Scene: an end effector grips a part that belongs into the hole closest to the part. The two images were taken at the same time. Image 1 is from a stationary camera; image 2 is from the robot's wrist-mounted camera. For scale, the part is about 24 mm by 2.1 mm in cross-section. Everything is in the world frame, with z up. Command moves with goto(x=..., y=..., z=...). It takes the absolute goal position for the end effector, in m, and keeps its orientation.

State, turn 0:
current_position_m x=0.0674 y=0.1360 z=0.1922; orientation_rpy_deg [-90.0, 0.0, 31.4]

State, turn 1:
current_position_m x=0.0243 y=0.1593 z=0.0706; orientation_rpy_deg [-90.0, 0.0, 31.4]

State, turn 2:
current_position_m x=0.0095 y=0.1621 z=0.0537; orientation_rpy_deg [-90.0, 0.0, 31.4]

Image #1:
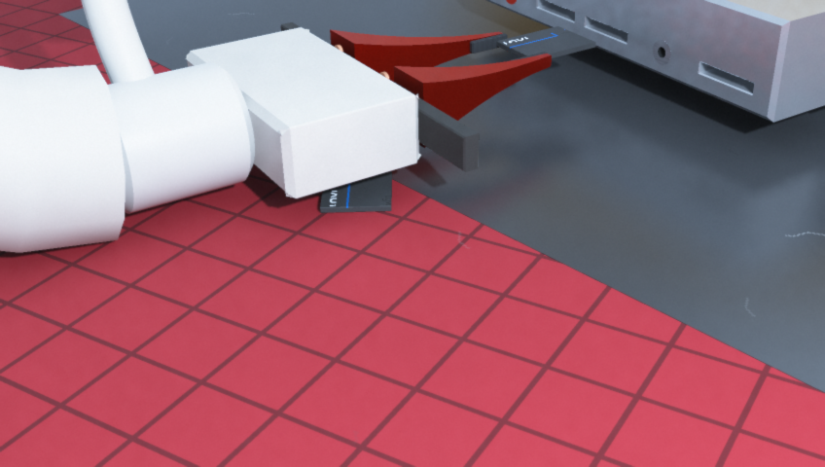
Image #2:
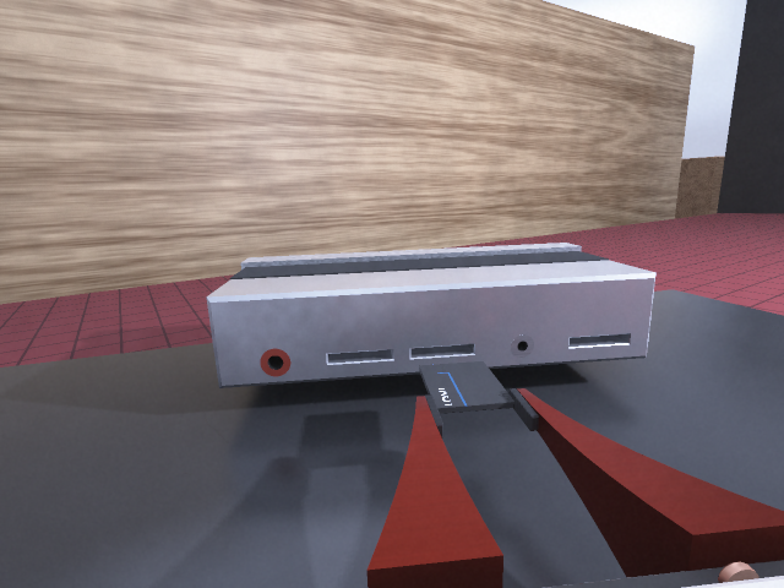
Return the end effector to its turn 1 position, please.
goto(x=0.0243, y=0.1593, z=0.0706)
